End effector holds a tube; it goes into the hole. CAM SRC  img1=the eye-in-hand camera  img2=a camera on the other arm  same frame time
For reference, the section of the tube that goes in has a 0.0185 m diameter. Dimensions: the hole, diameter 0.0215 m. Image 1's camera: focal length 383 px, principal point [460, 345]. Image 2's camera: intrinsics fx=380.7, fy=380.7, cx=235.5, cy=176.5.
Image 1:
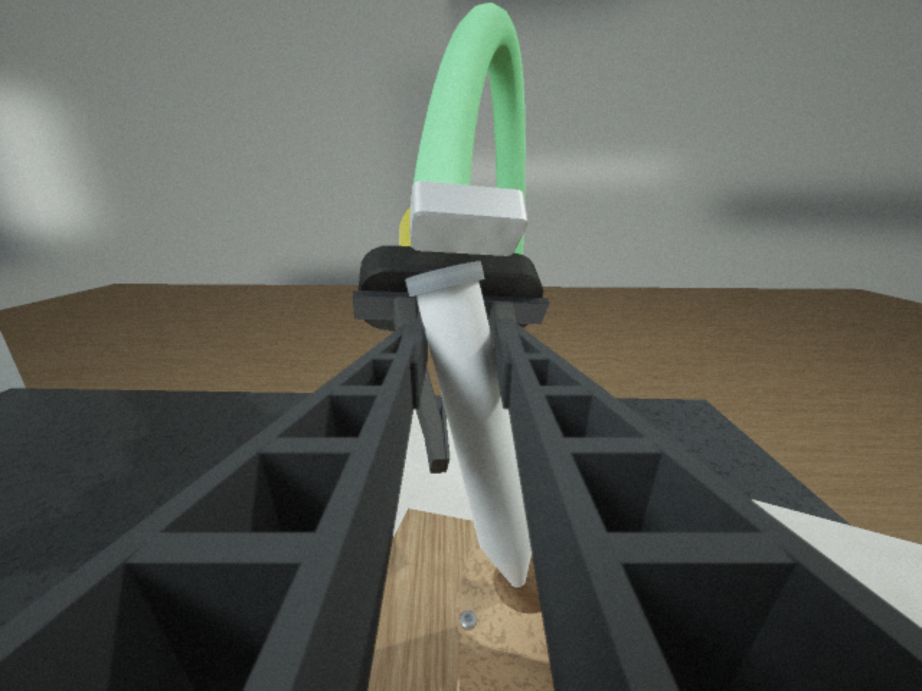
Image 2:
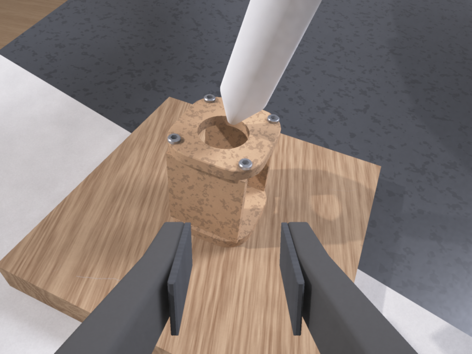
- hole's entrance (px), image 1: [524, 581]
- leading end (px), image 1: [518, 581]
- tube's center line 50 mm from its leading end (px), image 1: [483, 439]
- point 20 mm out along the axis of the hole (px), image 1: [528, 536]
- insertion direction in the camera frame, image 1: [0.00, 0.94, 0.35]
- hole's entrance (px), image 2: [223, 131]
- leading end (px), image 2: [232, 120]
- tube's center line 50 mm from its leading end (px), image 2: [276, 20]
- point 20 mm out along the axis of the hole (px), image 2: [226, 89]
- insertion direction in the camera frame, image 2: [-0.08, 0.70, 0.71]
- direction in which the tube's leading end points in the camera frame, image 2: [-0.27, 0.47, 0.84]
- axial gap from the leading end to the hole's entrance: 4.1 mm
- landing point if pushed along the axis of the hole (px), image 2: [232, 128]
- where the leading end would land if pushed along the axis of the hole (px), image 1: [517, 590]
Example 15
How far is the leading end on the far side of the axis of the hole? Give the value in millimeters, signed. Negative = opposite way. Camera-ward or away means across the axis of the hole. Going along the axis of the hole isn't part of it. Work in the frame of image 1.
-3.7
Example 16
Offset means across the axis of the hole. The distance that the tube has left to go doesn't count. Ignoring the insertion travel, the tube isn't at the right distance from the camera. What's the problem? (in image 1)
It's too close to the camera.
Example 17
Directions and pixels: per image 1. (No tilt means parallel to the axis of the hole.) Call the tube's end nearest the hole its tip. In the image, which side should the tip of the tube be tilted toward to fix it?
Left
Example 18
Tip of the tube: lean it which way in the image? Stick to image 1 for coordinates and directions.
Left
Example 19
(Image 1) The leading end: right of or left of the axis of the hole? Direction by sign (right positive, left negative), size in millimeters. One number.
-2.2
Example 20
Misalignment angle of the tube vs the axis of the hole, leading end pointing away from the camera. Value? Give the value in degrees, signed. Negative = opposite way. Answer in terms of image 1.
-9
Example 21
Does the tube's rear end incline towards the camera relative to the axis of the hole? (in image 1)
no
